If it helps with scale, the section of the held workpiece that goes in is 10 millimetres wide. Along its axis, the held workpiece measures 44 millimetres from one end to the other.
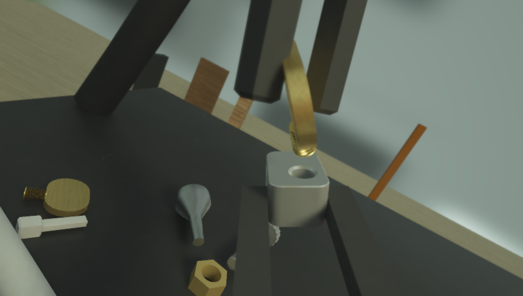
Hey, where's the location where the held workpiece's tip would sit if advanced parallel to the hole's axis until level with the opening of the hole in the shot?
(302, 173)

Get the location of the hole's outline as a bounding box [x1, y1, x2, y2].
[290, 166, 314, 177]

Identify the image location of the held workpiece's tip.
(304, 149)

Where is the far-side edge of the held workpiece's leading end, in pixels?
(304, 141)

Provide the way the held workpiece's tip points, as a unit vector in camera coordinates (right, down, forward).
[0.22, 0.69, 0.69]

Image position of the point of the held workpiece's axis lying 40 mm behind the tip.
(291, 64)

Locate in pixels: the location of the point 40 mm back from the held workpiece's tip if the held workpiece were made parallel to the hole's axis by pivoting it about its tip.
(311, 49)

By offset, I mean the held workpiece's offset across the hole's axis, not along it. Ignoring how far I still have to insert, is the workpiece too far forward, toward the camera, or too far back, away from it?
It's too far forward.

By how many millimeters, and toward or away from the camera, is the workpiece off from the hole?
2.1 mm toward the camera.

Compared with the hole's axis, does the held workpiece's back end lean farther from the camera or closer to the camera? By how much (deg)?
Closer, 24°

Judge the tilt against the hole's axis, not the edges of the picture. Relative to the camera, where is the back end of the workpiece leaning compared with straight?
Toward the camera

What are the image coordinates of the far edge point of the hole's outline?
(303, 166)

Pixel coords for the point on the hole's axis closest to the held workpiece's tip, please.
(304, 147)

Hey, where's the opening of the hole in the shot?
(302, 171)

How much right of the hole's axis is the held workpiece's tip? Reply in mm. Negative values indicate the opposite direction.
0.1

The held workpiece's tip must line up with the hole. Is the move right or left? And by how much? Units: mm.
Left, 0.1 mm

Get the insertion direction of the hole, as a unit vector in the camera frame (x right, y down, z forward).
[0.00, 0.92, 0.38]

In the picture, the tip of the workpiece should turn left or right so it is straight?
left

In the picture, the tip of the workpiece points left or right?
right

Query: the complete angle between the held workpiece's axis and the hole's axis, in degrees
26°

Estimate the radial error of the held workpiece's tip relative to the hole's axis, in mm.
2.1 mm
